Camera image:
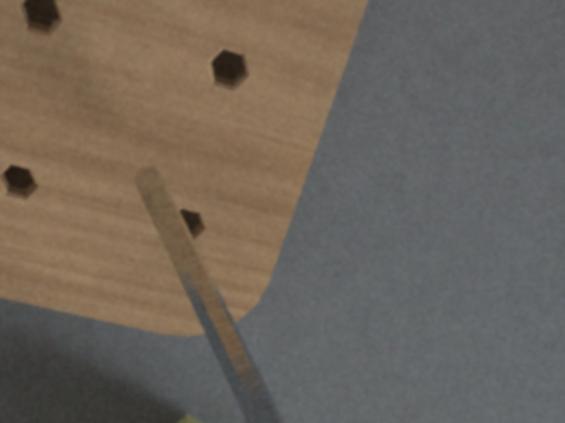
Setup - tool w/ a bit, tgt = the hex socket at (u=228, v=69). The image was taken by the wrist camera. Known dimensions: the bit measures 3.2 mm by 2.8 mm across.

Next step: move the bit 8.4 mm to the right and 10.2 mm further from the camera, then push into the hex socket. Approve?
No. That move goes the wrong way. Swing the bit's tail end 19° to the left and 4° nearer to the camera, pivoting on its tip. Roll it 20° clockwise, as seen from its tail end. Move the bit 8.4 mm to the right and 10.2 mm nearer to the camera. Then push it straight in.
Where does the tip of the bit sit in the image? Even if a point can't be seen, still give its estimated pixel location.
[147, 176]
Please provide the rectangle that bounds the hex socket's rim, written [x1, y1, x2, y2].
[210, 51, 245, 86]
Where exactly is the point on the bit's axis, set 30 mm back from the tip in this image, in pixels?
[232, 353]
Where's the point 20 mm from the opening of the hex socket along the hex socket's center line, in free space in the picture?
[228, 159]
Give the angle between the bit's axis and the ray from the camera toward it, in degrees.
36°
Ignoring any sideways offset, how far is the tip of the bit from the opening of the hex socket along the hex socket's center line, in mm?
6.1 mm
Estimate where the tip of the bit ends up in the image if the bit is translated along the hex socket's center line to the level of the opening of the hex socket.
[149, 149]
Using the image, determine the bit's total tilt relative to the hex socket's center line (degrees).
19°
